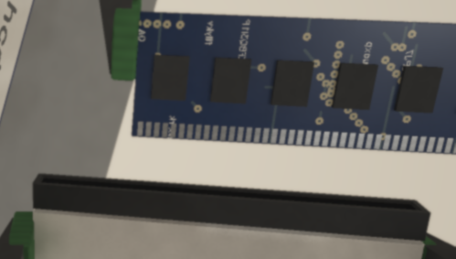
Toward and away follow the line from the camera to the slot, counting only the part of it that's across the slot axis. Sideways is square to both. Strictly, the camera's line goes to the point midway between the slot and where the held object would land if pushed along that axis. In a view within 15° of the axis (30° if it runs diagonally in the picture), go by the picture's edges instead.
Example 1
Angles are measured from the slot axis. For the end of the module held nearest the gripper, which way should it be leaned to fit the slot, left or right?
left
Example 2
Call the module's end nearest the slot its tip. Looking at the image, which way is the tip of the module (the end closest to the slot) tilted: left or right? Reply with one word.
left
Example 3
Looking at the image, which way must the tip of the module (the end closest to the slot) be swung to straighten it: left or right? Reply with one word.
right
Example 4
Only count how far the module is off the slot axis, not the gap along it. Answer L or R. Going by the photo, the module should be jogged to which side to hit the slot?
L
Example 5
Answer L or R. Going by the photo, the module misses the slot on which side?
R
